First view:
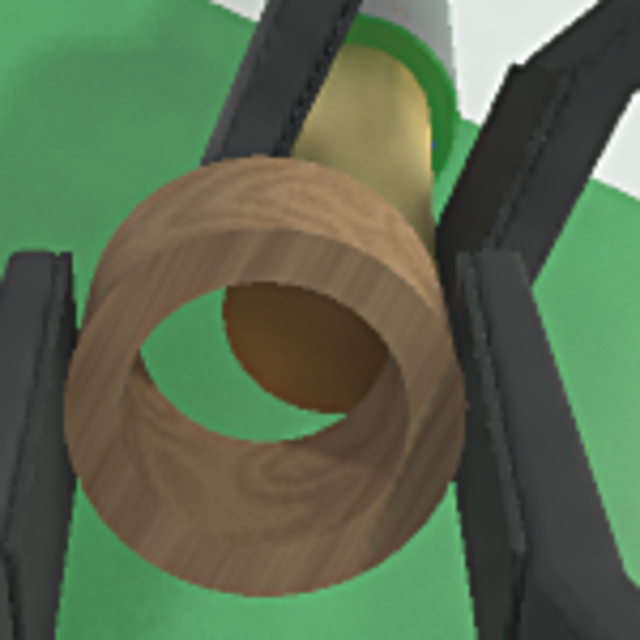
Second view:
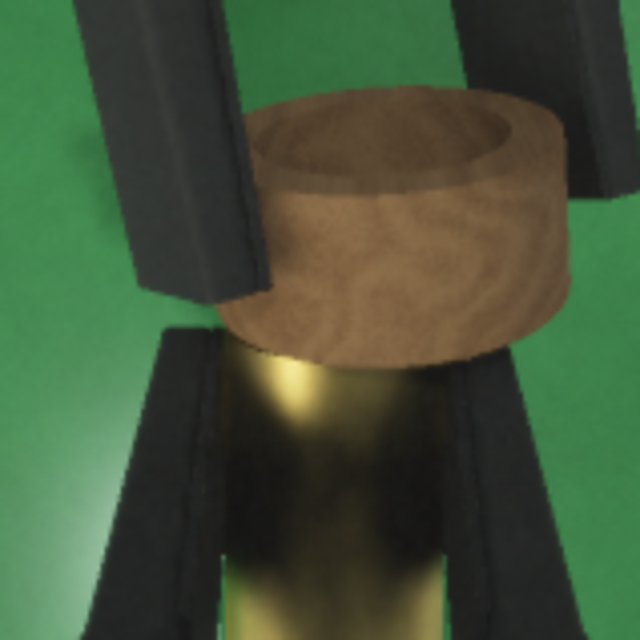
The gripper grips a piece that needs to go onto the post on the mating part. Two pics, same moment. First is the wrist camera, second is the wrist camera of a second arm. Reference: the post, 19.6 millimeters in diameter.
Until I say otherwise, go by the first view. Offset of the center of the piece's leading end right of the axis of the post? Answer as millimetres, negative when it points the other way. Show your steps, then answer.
Leading end at [264, 324], post at [329, 317]
Gap along the axis ≈ 2.2 mm
Pushed straight on, it lands at [267, 311]
Its miss has a component of 63.0 px left
Scale that way ≈ 11.1 px/mm
Offset = 63.0 / 11.1 = 5.7 mm
So: -5.7
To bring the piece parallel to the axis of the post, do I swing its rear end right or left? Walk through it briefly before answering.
Leading end at [264, 324]
10 mm back along its center line: [264, 387]
If it were straight, that would be at [253, 391]
The difference has a component of 11.0 px right
At about 12.21 px/mm, that's 11.0 / 12.21 = 0.9 mm
Its rear end leans asin(0.9 / 10) = 5° that way, so its leading end points left
So: Left
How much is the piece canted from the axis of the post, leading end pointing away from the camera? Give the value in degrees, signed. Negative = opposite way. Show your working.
Leading end at [264, 324]
10 mm back along its center line: [264, 387]
If it were straight, that would be at [253, 391]
The difference has a component of 5.9 px closer to the camera
At about 10.84 px/mm, that's 5.9 / 10.84 = 0.5 mm
Its rear end leans asin(0.5 / 10) = 3° that way, so its leading end points farther from the camera
So: 3
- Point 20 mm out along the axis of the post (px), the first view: [316, 461]
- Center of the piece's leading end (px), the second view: [391, 286]
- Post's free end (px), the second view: [334, 319]
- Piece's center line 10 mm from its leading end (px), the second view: [385, 179]
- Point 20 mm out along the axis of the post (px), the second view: [334, 94]
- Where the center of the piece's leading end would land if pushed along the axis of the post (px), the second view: [391, 310]
